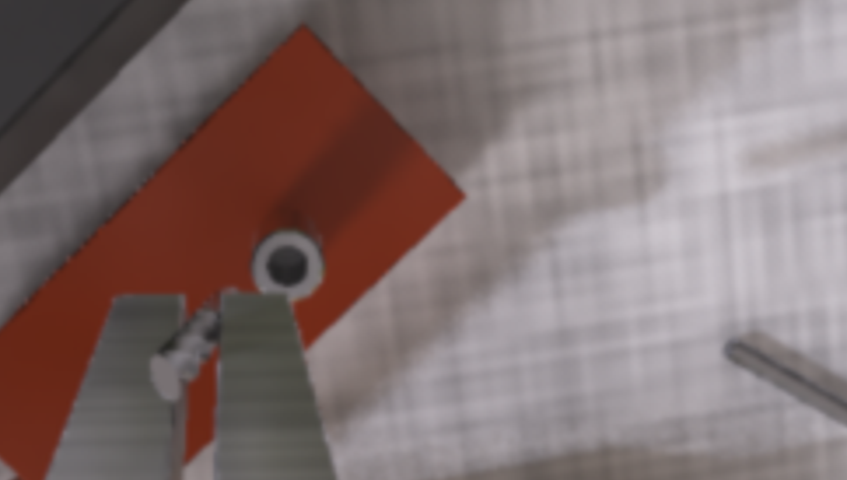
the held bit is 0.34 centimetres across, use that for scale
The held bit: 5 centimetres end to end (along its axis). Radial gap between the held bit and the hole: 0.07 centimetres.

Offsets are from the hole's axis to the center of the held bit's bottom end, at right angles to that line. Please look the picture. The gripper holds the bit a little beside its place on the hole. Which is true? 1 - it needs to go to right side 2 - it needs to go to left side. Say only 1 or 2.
1
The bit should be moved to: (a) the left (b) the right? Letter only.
b
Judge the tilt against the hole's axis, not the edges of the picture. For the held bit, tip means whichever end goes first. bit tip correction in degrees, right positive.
-3
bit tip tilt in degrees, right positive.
3
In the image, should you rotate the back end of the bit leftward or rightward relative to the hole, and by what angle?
Rightward, 3°
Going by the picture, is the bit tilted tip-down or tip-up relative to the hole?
tip-down
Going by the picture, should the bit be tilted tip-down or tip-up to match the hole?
tip-up
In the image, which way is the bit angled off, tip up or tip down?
Tip down
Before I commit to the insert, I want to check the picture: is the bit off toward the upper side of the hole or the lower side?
It's off toward the lower side in the picture.
